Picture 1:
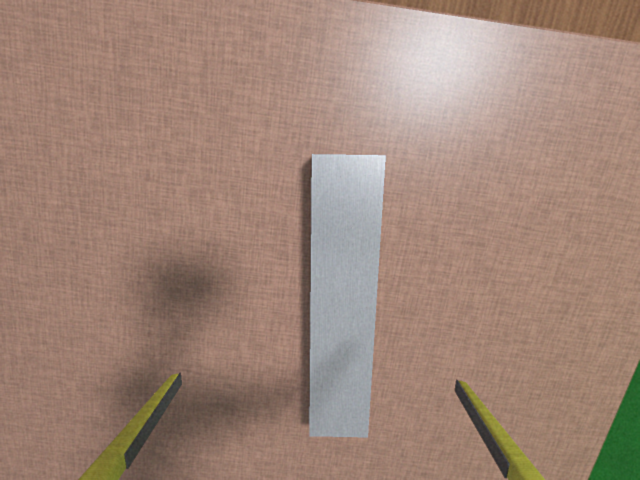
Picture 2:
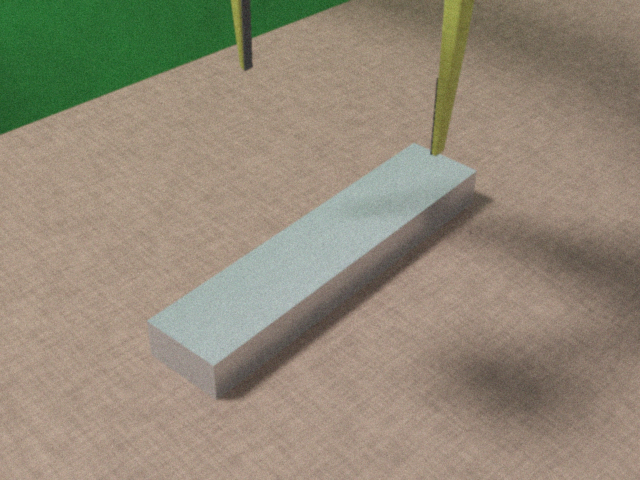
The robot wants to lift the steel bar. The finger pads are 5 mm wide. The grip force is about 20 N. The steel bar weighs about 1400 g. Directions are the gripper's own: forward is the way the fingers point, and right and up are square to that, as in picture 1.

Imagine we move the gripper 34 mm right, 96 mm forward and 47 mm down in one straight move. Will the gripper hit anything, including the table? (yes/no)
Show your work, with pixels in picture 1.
Path of the gripper's tip: (318, 381) to (366, 349)
Height above the table: 108 mm to 12 mm
Nothing is in the way.
Answer: no

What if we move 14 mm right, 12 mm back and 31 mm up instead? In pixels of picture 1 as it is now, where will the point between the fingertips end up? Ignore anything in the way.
(364, 325)

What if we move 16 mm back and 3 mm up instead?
(317, 406)

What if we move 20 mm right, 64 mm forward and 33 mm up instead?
(356, 253)

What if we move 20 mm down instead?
(317, 424)

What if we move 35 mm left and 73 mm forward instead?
(261, 299)

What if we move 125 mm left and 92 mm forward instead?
(132, 283)

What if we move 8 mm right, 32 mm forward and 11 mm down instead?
(335, 356)

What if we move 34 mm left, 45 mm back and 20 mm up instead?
(167, 437)
